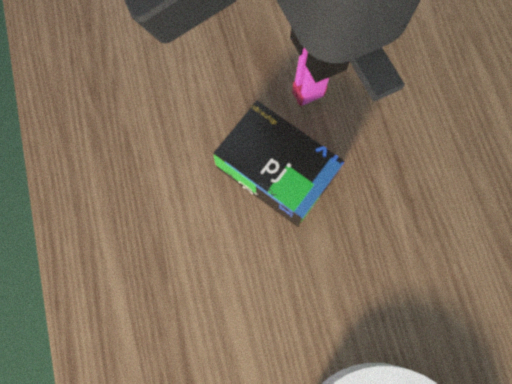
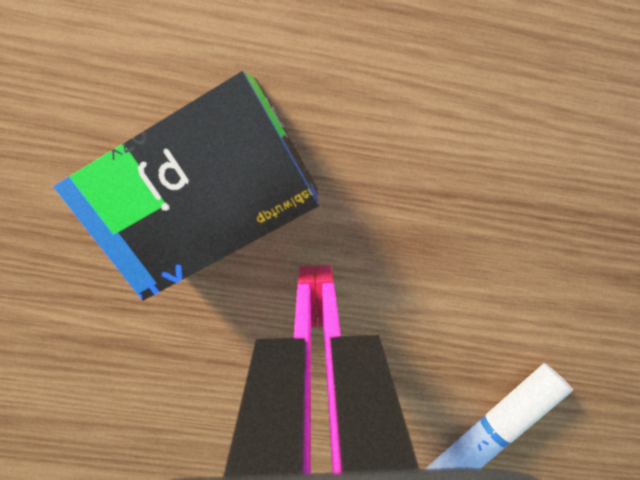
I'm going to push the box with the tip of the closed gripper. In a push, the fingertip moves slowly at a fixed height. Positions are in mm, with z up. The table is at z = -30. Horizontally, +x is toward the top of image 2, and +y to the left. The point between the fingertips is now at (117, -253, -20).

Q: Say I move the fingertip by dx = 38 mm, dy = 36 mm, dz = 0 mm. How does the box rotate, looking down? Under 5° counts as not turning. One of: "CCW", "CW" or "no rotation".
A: no rotation

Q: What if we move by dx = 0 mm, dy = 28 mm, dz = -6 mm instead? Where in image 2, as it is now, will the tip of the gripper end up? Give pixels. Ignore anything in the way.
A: (253, 282)

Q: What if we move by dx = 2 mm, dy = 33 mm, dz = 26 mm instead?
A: (228, 315)
